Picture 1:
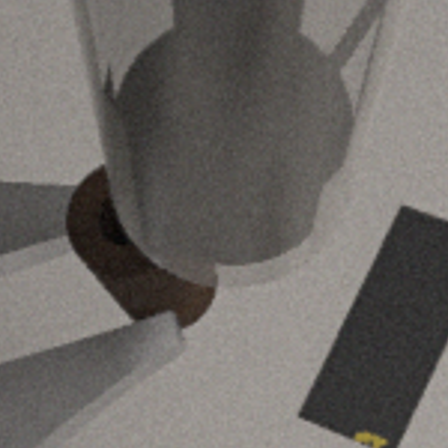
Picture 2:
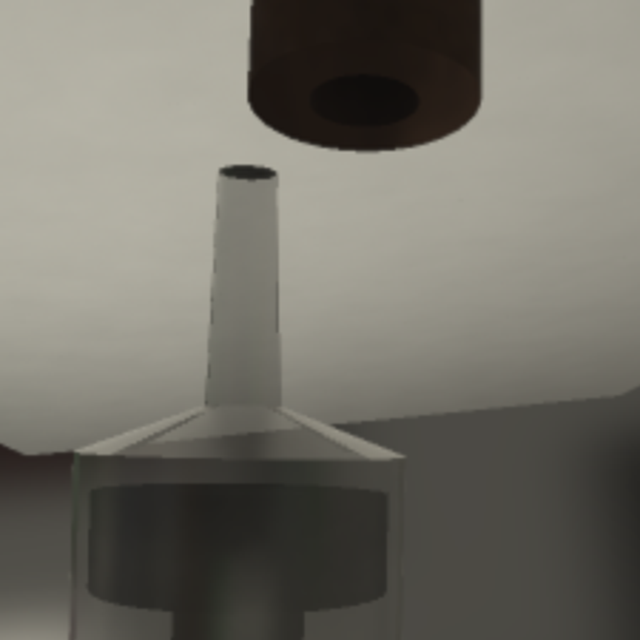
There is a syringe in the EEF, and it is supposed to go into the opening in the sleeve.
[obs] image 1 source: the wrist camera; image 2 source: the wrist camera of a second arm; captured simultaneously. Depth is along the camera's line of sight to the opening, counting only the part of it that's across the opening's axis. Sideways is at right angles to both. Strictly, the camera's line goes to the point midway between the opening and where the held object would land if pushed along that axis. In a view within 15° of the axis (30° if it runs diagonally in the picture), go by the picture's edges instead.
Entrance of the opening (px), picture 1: (125, 217)
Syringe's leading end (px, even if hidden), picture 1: (227, 251)
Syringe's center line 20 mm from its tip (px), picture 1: (231, 160)
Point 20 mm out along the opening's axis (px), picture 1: (72, 133)
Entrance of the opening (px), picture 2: (364, 102)
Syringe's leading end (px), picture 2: (247, 172)
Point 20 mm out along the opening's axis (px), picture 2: (356, 464)
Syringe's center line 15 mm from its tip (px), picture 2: (242, 408)
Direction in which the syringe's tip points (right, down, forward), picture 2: [0.02, -1.00, 0.03]
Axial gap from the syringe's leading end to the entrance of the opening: 0 mm
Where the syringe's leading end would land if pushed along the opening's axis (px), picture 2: (248, 166)
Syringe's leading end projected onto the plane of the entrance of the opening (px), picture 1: (228, 252)
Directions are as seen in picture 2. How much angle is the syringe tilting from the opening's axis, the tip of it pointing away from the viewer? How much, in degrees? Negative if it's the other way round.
-9
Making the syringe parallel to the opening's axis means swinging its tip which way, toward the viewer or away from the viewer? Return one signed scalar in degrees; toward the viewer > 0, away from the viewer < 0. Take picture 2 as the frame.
-9
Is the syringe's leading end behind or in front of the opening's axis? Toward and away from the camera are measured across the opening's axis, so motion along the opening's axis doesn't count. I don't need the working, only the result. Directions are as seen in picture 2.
Behind
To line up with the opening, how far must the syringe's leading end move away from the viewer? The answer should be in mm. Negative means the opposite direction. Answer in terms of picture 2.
-9
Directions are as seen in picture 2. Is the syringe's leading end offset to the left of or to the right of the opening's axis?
Left
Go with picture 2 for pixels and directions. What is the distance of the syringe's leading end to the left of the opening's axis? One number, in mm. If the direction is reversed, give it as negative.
7
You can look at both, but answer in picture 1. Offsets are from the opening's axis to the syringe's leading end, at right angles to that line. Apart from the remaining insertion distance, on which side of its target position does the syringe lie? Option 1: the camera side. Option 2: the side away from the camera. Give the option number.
1
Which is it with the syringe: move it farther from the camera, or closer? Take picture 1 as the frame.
Move it farther from the camera, 9 mm.
